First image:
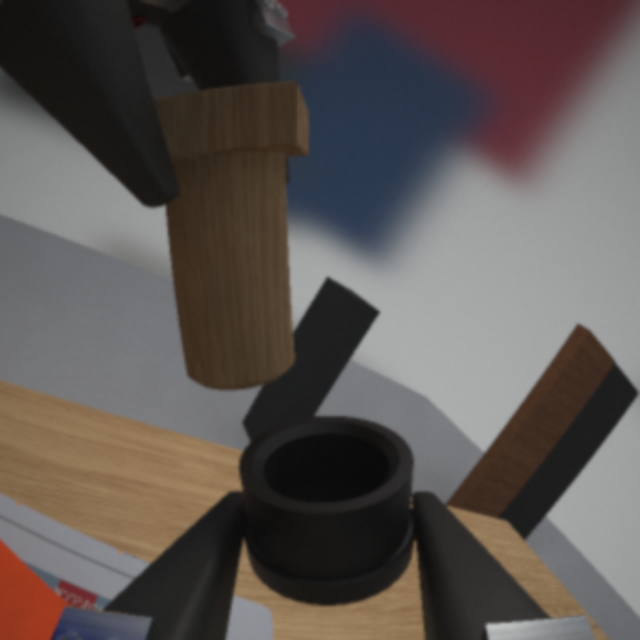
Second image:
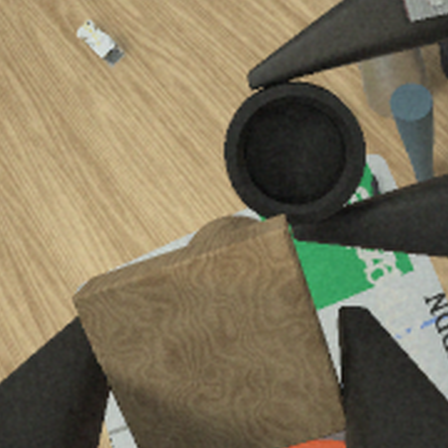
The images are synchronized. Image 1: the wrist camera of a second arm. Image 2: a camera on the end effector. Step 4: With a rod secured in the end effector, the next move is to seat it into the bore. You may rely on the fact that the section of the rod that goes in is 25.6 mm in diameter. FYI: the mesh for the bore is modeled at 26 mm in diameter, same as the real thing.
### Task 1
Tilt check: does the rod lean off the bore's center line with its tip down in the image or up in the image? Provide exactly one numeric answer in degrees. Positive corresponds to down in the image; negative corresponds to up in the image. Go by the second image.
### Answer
0
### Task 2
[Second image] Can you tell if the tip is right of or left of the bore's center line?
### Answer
left
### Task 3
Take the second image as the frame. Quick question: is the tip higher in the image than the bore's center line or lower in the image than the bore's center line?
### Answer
lower
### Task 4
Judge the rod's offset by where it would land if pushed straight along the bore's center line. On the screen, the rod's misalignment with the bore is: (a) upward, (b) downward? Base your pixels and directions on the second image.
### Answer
(b) downward
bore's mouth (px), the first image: (325, 456)
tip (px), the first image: (241, 371)
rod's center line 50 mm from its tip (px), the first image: (223, 153)
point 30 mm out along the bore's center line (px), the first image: (320, 312)
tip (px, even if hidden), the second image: (236, 265)
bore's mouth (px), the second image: (295, 155)
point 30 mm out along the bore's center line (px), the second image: (300, 166)
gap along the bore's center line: 10 mm
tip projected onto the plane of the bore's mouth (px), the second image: (239, 255)
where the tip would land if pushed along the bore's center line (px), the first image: (246, 410)
